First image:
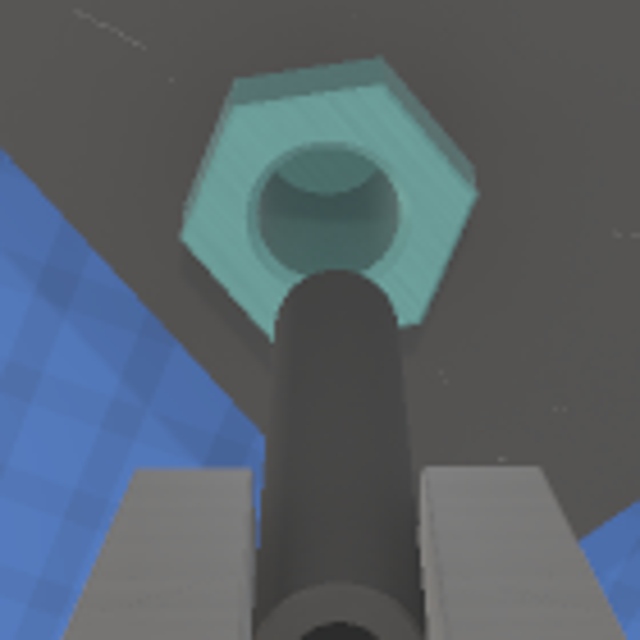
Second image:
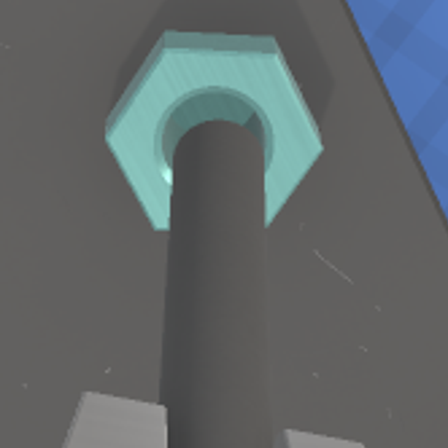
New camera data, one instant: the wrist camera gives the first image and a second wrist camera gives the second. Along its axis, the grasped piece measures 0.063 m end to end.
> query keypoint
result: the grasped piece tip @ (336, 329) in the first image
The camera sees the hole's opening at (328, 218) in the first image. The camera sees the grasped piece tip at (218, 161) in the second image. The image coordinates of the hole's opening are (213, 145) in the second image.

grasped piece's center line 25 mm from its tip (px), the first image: (337, 433)
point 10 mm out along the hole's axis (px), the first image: (330, 267)
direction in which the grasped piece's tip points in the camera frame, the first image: [0.02, -0.35, 0.94]
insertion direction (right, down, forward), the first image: [0.01, -0.48, 0.88]
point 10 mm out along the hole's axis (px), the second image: (215, 176)
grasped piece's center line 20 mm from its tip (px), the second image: (217, 264)
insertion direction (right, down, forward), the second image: [0.01, -0.48, 0.88]
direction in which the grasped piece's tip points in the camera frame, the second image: [0.03, -0.60, 0.80]
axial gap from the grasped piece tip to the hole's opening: 14.4 mm
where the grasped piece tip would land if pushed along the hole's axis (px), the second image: (216, 117)
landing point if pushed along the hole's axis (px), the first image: (334, 254)
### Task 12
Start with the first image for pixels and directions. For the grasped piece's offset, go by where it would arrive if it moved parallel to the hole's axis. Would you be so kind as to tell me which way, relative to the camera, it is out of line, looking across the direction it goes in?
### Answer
Away from the camera
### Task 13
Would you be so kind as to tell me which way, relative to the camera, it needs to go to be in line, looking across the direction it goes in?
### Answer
Toward the camera
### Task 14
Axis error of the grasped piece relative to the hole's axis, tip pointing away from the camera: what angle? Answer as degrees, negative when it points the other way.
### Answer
9
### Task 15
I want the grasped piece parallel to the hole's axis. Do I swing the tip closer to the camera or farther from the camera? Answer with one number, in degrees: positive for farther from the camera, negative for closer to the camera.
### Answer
-9
